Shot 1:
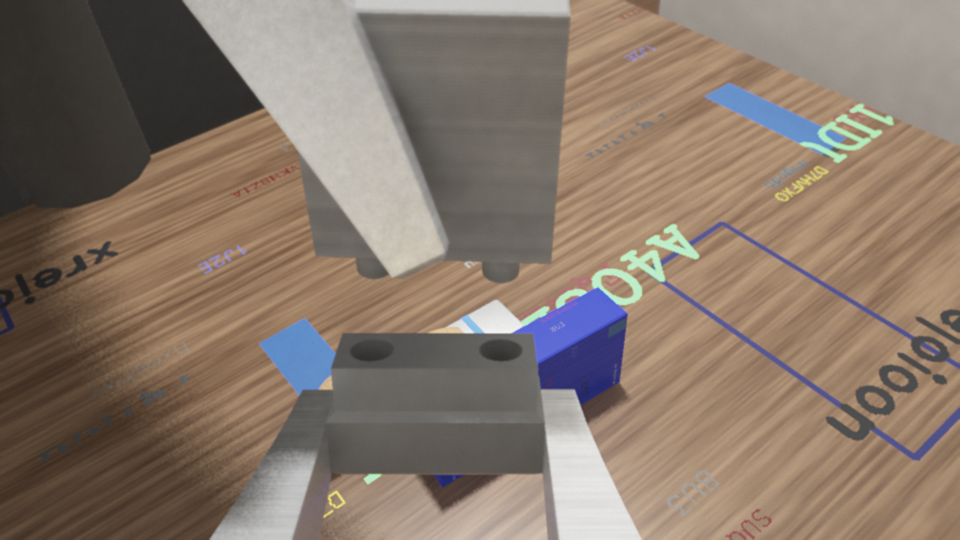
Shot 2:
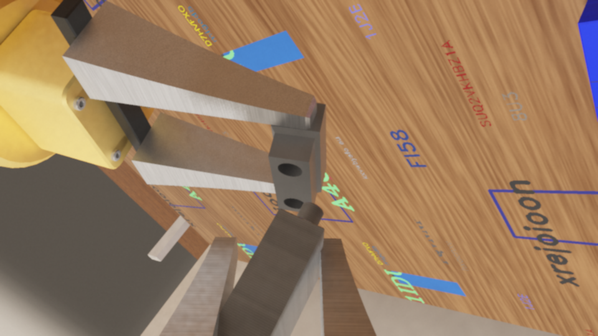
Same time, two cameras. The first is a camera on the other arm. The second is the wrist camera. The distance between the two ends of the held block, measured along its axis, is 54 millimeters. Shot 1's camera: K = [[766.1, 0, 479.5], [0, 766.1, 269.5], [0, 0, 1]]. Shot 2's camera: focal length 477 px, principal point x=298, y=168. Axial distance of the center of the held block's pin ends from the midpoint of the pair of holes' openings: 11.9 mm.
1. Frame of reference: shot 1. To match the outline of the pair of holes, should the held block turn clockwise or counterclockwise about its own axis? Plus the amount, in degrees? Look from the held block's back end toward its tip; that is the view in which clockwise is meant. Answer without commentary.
2.8° counterclockwise
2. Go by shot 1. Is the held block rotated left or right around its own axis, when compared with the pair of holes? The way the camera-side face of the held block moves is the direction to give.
left
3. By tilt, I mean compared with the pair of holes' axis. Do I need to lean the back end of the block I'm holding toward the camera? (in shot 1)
No.
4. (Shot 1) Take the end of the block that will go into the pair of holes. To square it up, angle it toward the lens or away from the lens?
Toward the lens
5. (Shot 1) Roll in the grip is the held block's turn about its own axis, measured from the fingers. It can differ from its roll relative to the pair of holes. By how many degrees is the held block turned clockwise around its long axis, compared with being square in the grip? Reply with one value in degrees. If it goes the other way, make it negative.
-0.3
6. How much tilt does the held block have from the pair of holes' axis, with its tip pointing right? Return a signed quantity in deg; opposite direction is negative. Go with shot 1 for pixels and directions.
0.9
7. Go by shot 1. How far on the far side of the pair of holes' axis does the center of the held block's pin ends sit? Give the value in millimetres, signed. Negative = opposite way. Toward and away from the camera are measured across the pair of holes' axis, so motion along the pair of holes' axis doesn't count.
9.7
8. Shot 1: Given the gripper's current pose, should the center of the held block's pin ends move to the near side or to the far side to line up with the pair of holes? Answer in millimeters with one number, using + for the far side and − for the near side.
-9.7
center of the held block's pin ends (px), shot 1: x=438, y=271
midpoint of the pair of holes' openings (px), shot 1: x=436, y=350
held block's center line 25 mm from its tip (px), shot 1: x=433, y=160
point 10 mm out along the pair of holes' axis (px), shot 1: x=435, y=302
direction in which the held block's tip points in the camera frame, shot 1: [0.00, 0.77, 0.64]
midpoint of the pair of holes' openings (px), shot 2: x=292, y=187
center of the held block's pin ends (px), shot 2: x=313, y=223
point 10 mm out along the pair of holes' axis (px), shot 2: x=286, y=213
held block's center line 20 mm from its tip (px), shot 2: x=285, y=275
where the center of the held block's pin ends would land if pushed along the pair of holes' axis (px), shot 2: x=319, y=192
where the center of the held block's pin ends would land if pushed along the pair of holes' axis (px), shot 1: x=439, y=325
